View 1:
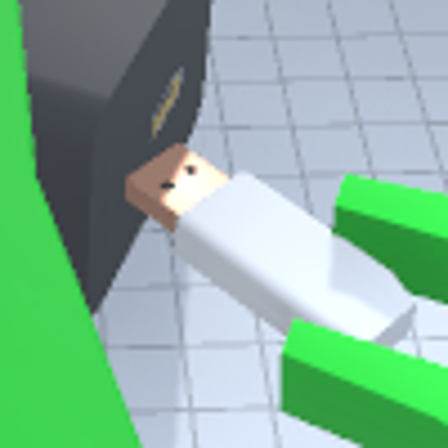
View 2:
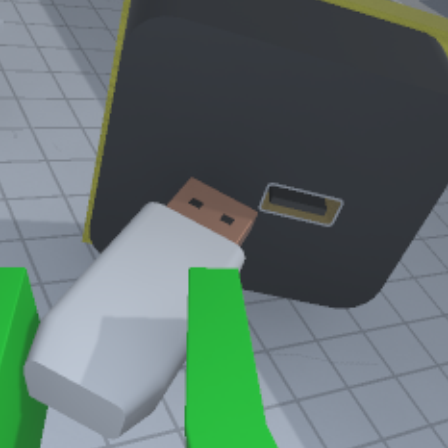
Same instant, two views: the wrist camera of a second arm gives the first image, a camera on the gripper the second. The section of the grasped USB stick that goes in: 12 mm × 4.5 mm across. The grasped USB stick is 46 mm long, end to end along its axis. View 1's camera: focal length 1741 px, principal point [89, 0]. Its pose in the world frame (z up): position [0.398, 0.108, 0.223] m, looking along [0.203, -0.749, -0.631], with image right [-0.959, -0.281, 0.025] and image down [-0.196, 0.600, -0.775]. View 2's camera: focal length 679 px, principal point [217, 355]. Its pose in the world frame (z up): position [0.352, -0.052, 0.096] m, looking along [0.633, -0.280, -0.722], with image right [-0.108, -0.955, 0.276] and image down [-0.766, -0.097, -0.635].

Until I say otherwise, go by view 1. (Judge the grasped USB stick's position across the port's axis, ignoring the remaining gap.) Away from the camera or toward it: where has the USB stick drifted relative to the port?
Toward it
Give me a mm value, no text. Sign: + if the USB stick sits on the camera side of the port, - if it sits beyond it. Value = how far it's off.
8.1
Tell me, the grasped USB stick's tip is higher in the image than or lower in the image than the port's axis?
Lower
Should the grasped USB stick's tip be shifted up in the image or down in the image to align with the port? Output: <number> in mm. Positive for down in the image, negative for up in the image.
-10.5
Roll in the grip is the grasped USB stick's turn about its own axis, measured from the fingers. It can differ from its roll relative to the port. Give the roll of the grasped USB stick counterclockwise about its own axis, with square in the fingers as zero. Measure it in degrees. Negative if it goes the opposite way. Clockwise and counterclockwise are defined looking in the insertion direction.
-18.2
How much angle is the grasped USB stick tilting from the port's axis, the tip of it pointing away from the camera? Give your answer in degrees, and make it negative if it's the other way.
16.2
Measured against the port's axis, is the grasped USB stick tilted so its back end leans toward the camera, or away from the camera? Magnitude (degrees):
Toward, 16.2 deg
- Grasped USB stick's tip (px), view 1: [150, 169]
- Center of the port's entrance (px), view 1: [166, 103]
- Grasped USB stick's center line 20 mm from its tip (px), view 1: [248, 239]
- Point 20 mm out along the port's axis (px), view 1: [286, 138]
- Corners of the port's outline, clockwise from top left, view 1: [180, 68], [178, 91], [151, 139], [153, 116]
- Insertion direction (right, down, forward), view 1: [-0.93, -0.26, 0.28]
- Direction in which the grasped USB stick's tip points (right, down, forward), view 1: [-0.71, -0.47, 0.53]
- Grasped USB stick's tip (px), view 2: [220, 204]
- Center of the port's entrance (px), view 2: [301, 205]
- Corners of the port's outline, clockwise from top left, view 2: [270, 184], [342, 201], [330, 224], [260, 208]
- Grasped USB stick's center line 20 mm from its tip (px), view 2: [168, 274]
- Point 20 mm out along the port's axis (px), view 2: [313, 289]
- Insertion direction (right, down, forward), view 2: [-0.01, -0.75, 0.66]
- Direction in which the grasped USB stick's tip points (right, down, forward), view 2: [0.37, -0.63, 0.68]
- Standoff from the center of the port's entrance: 2.4 mm
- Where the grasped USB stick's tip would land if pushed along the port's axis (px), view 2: [220, 195]
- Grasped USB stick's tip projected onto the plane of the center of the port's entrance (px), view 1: [136, 164]
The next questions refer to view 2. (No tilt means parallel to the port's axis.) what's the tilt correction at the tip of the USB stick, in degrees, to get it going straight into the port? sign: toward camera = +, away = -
+8.8°
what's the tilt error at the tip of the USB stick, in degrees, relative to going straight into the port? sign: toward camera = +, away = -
-8.8°
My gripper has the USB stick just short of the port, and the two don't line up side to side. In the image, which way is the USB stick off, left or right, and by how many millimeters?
Left, 12.8 mm
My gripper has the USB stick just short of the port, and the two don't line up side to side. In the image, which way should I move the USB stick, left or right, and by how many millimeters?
Right, 12.8 mm
